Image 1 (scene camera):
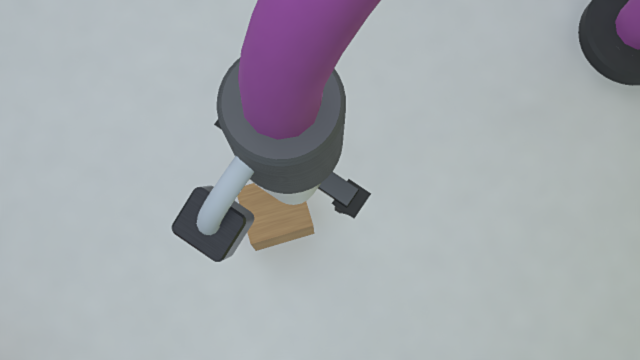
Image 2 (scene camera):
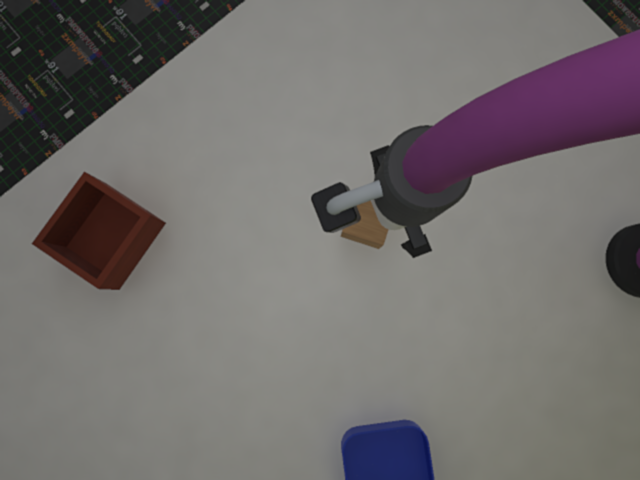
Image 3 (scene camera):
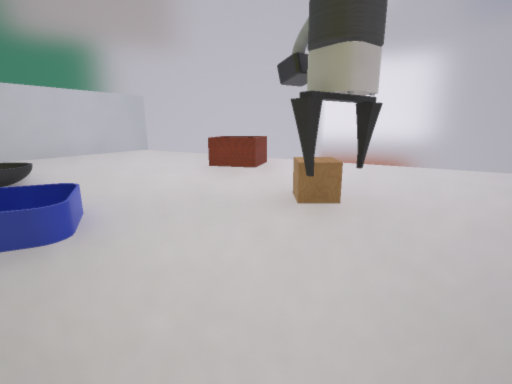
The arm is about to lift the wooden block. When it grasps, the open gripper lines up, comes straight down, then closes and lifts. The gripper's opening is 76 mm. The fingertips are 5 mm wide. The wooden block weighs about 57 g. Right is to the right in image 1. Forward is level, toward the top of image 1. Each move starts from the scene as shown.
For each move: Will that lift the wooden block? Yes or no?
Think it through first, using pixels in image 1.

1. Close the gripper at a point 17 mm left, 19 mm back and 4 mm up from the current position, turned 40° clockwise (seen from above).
Open fingertips: (260, 157) and (285, 251)
Their height above the table: 37 mm
Way in: clear.
The fingers overlap it by 7 mm from their tips.
Width at the pads: 44 mm
Once gripped, the pads press on it head-on.
Weight: about 57 g
Center of mass: (275, 211), 1 mm horizontally from the middle of where it's gripped
The pads can hold that.
Answer: Yes

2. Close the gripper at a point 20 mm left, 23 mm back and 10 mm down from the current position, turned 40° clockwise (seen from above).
Open fingertips: (258, 166) and (283, 258)
Their height above the table: 23 mm
Way in: clear.
The fingers overlap it by 20 mm from their tips.
Width at the pads: 44 mm
Once gripped, the pads press on it head-on.
Weight: about 57 g
Center of mass: (275, 211), 4 mm horizontally from the middle of where it's gripped
The pads can hold that.
Answer: Yes

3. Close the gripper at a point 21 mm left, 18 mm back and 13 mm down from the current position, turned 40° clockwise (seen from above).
Open fingertips: (256, 161) and (281, 252)
Their height above the table: 20 mm
Way in: clear.
The fingers overlap it by 23 mm from their tips.
Width at the pads: 44 mm
Once gripped, the pads press on it head-on.
Weight: about 57 g
Center of mass: (275, 211), 5 mm horizontally from the middle of where it's gripped
The pads can hold that.
Answer: Yes

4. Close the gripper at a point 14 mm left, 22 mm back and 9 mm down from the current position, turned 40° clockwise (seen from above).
Open fingertips: (265, 165) and (291, 257)
Their height above the table: 24 mm
Way in: clear.
The fingers overlap it by 20 mm from their tips.
Width at the pads: 44 mm
Once gripped, the pads press on it head-on.
Weight: about 57 g
Center of mass: (275, 211), 2 mm horizontally from the middle of where it's gripped
The pads can hold that.
Answer: Yes
